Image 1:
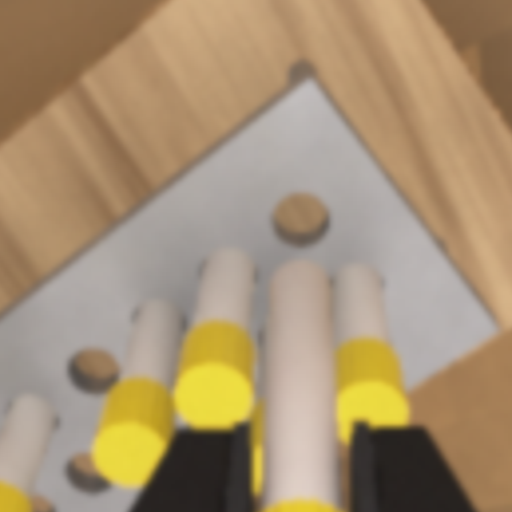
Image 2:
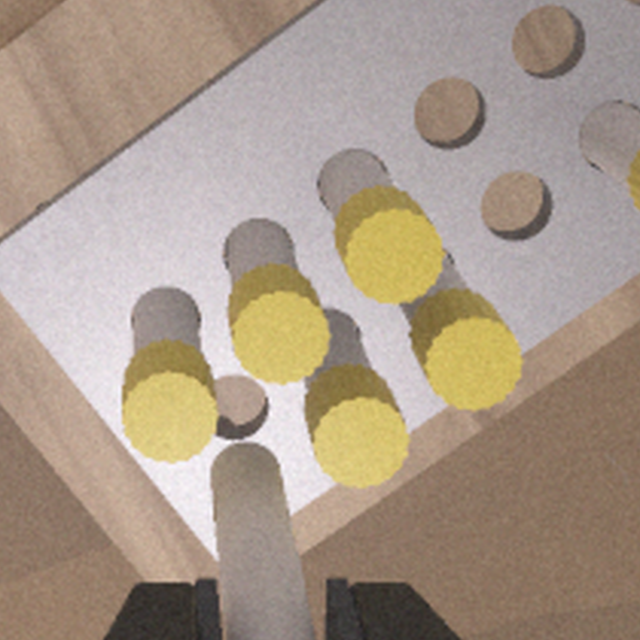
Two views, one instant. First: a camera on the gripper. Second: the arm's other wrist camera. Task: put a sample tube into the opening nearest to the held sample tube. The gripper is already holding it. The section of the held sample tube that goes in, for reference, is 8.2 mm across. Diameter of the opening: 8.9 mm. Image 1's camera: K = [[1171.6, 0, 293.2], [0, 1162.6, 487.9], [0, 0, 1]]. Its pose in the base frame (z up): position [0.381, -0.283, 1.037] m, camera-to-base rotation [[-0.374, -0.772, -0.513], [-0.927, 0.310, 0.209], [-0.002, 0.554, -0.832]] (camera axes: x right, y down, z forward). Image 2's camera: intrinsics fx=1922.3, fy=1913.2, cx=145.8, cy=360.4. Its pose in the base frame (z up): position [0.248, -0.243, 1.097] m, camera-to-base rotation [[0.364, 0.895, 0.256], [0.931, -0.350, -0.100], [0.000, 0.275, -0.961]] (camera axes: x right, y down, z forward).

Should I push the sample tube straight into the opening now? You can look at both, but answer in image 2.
Yes. It's lined up and straight, so slide it straight in.
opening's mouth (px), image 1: (300, 220)
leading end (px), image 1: (300, 284)
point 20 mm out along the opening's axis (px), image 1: (301, 271)
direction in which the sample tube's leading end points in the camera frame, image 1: [0.00, -0.55, 0.83]
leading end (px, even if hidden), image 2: (245, 471)
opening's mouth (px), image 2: (234, 407)
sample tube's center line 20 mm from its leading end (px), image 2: (254, 534)
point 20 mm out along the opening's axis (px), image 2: (241, 458)
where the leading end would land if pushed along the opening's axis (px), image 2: (235, 408)
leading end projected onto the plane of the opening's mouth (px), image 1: (299, 220)
